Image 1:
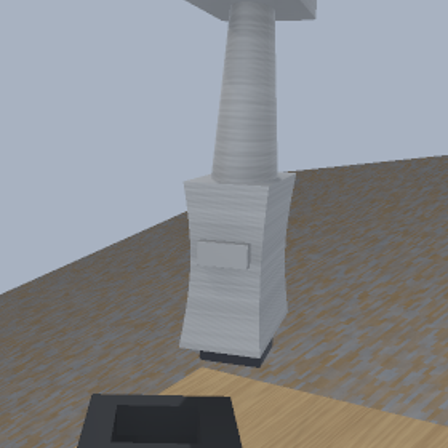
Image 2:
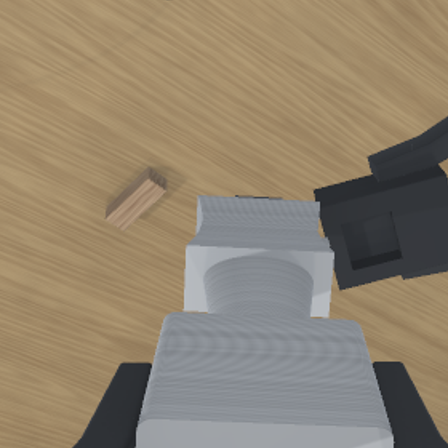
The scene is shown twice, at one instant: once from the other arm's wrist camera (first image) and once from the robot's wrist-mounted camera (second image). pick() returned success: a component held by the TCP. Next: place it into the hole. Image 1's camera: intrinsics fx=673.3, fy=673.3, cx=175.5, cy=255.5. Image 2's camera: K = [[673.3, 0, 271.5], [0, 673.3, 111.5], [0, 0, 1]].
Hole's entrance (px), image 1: [157, 423]
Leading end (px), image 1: [236, 354]
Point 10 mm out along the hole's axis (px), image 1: [158, 370]
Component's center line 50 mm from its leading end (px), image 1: [247, 126]
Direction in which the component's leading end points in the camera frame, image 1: [-0.03, 0.98, 0.20]
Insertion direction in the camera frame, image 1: [-0.03, 0.98, 0.19]
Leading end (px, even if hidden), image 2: [257, 217]
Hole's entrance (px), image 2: [371, 241]
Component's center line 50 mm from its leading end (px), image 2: [258, 304]
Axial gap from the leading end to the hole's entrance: 2.7 mm
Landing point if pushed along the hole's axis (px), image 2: [257, 214]
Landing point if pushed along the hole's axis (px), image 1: [236, 365]
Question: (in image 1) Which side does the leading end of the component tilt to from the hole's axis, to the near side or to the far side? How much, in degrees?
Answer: Far side, 1°
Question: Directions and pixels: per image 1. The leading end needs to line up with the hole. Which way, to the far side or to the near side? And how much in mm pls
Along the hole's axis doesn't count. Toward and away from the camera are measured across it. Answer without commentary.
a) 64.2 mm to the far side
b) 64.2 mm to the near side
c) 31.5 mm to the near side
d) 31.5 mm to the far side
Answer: c
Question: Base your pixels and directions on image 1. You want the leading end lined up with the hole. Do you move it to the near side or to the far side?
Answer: Near side
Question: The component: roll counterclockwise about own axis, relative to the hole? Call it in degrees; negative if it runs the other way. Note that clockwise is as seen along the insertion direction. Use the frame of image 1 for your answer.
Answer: -19
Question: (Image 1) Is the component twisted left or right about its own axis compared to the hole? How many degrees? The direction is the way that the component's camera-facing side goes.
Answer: Left, 19°
